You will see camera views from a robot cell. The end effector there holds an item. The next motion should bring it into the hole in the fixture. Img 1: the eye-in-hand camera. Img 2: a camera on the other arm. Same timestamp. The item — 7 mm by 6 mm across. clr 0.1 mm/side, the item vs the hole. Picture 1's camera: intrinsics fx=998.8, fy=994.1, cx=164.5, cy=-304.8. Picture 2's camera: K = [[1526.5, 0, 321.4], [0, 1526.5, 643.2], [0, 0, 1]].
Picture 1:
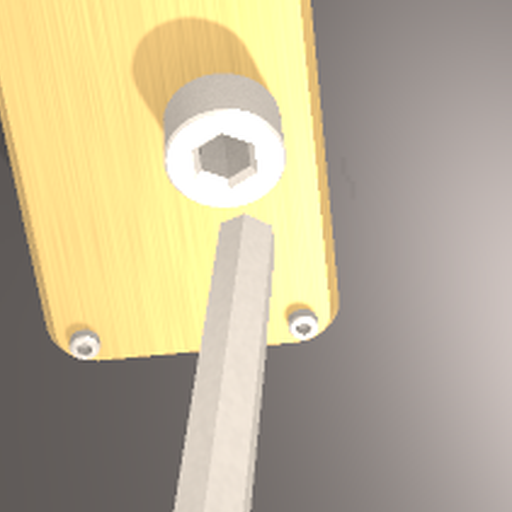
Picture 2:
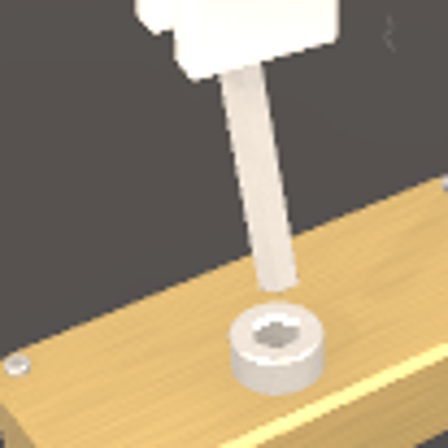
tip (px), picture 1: [248, 233]
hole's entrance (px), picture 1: [225, 161]
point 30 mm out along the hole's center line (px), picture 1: [243, 396]
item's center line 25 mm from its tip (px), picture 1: [218, 462]
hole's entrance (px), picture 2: [276, 330]
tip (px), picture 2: [278, 283]
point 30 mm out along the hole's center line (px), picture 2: [267, 170]
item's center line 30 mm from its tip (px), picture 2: [245, 98]
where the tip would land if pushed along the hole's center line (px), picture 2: [281, 338]
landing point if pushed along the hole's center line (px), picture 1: [241, 161]
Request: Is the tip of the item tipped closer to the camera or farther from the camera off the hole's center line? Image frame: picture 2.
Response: closer
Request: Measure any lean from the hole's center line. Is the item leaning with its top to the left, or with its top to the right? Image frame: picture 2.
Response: Top to the left
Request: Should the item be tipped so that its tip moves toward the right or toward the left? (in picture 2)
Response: Its tip should move toward the left.
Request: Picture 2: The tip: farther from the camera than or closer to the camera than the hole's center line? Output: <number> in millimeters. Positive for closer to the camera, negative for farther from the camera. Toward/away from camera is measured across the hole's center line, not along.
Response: 1.9
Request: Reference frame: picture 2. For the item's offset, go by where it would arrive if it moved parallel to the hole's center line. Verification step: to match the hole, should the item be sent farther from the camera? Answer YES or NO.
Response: YES
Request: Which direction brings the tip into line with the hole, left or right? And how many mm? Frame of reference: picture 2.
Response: left, 0.8 mm
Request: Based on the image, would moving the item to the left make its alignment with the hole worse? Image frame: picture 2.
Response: No
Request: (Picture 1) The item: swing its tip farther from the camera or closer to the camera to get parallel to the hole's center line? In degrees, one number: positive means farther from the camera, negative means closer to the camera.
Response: 2
